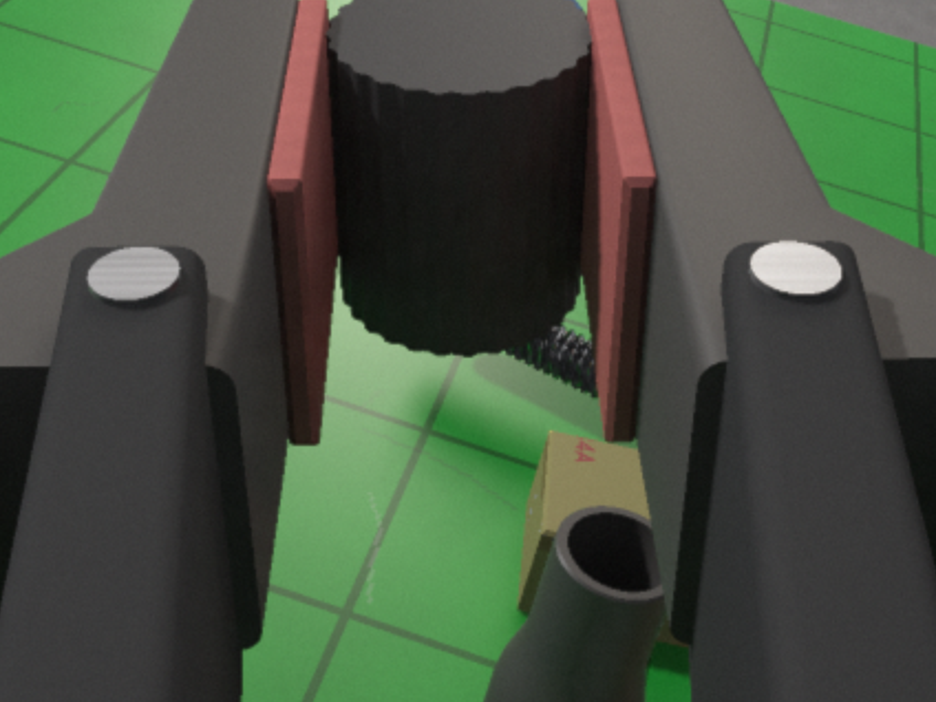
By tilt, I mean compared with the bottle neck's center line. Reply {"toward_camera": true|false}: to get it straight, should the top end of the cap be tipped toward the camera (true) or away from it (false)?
{"toward_camera": false}

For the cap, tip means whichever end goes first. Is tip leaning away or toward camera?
away

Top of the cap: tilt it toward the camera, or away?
Away

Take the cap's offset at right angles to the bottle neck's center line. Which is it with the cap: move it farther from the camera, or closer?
Move it farther from the camera, 12.8 mm.

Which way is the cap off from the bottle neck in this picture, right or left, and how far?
Left, 20.5 mm

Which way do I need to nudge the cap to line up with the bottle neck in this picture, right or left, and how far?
Right, 20.5 mm

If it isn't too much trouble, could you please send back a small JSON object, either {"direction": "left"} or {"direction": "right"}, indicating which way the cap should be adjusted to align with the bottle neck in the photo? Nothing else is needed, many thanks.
{"direction": "right"}

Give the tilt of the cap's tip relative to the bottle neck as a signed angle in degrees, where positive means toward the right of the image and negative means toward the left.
+11°
